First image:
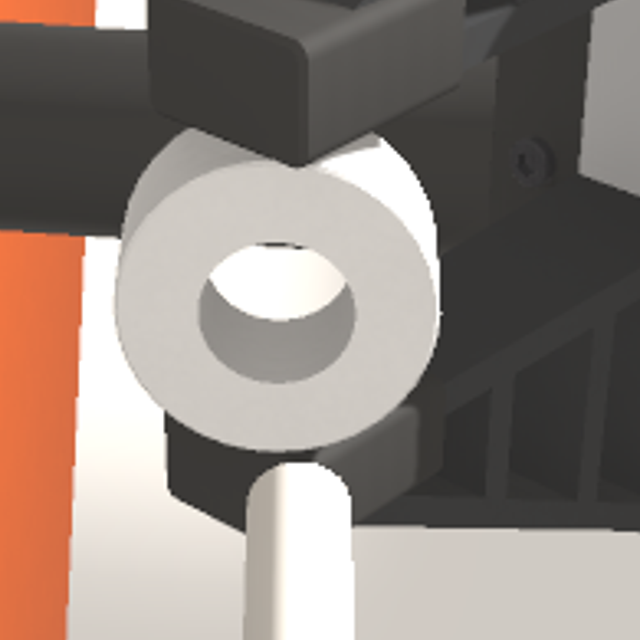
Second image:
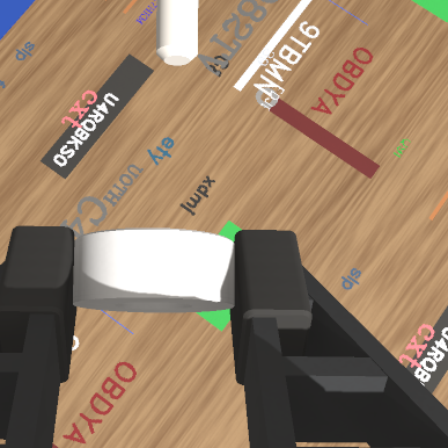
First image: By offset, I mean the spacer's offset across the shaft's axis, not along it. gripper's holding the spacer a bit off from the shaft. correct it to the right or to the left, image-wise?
to the right
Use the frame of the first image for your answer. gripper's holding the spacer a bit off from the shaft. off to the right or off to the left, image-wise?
to the left
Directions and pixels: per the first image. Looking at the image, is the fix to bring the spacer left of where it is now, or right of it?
The fix is to bring it right.
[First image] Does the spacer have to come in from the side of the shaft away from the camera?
Yes
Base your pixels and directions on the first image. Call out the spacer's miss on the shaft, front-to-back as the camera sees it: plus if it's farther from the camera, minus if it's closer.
+3 mm
